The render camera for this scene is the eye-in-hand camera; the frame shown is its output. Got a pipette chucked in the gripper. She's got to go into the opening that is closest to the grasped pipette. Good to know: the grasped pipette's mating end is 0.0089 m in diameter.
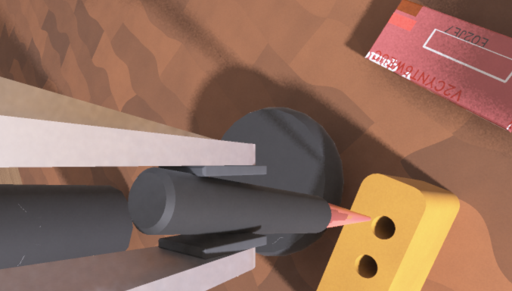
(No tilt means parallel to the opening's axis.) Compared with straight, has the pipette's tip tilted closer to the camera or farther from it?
Farther from the camera.
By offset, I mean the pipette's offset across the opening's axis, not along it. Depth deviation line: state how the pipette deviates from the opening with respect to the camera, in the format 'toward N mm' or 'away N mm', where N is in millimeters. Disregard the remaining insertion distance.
away 2.7 mm
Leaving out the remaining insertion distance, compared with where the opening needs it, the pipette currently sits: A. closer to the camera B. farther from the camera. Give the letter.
B
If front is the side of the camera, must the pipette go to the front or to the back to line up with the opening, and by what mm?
To the front, 2.7 mm.
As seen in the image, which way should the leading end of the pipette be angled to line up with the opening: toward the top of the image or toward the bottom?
top
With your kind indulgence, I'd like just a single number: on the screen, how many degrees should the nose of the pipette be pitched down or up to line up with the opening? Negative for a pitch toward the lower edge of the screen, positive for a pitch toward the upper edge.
+2°
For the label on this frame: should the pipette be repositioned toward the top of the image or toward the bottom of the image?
Bottom
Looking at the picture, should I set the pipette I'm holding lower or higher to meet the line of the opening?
lower
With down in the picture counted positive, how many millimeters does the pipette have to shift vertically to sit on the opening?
4.0 mm
